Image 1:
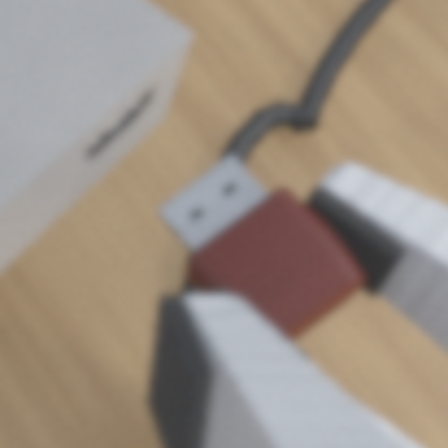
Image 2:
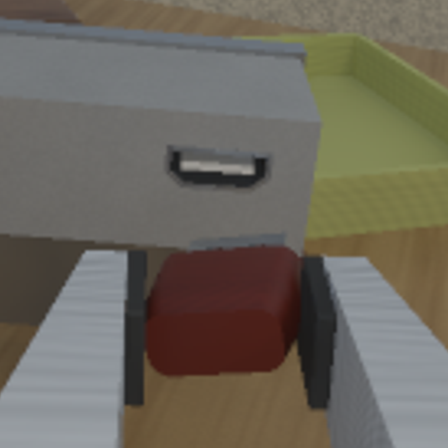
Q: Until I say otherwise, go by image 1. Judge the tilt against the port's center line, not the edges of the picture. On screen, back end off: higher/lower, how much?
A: Lower, 9°

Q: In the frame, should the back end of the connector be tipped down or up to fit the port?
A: up

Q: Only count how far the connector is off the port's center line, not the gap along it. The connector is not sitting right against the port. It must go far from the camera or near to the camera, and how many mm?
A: Near to the camera, by 7 mm.

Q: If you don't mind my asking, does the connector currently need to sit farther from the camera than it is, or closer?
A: closer

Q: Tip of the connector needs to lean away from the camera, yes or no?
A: No

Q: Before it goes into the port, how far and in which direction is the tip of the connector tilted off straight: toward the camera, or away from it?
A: 7° away from the camera

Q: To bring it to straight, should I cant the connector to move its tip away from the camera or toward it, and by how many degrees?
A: Tip toward the camera, 7°
